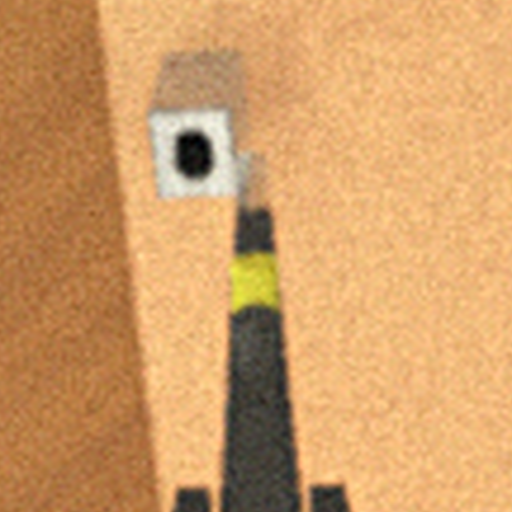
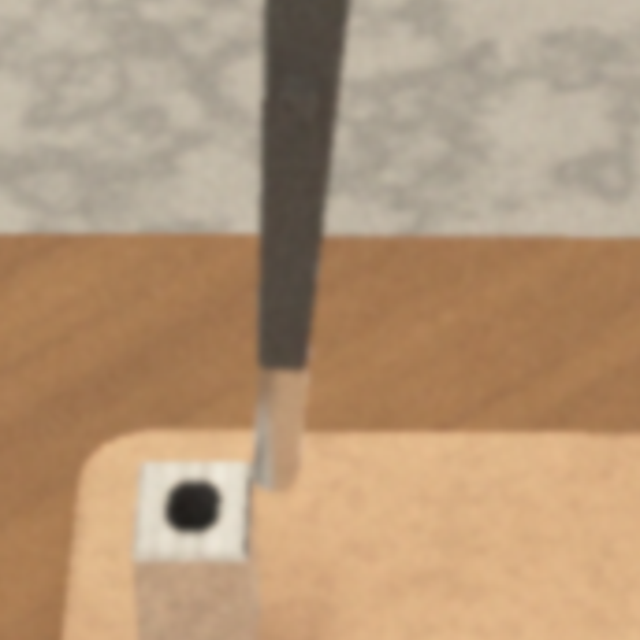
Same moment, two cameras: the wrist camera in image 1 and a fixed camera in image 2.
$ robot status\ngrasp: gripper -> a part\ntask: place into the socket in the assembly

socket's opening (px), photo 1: (193, 154)
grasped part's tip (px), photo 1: (252, 172)
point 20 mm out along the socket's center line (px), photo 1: (168, 266)
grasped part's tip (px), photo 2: (276, 467)
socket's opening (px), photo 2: (193, 506)
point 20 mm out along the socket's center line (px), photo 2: (178, 272)
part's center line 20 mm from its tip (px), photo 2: (293, 238)
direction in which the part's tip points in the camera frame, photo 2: [-0.08, 0.66, 0.74]
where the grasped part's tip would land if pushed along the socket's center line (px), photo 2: (278, 509)
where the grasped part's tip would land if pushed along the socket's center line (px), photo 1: (255, 153)
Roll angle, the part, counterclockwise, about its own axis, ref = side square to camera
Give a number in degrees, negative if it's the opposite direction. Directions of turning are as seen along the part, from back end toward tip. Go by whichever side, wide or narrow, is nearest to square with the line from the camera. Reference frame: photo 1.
0
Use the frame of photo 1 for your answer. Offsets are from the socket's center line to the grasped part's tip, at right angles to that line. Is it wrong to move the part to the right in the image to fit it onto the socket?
Yes
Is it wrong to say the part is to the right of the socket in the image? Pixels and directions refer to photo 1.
No
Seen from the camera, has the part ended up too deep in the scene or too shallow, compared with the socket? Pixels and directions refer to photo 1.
Too shallow
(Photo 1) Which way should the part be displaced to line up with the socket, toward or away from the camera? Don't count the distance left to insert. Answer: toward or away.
away
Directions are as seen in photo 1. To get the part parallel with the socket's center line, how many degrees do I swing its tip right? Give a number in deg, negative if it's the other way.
5
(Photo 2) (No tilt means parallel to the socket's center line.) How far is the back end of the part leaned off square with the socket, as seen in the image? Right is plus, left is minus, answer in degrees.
4°
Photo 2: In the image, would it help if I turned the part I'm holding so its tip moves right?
Yes
